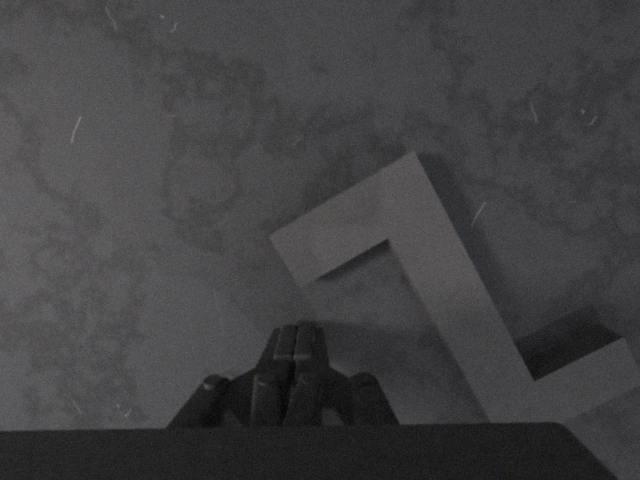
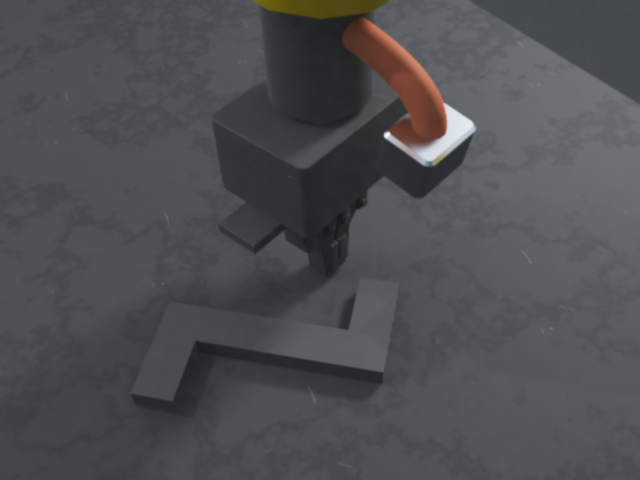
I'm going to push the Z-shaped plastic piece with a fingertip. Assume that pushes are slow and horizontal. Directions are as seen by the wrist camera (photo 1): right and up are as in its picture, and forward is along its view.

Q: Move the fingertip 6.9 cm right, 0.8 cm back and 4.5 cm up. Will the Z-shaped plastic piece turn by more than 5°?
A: Yes.

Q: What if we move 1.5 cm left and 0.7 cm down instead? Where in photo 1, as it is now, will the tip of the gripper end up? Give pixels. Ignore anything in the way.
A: (261, 360)

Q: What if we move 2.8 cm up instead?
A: (298, 272)
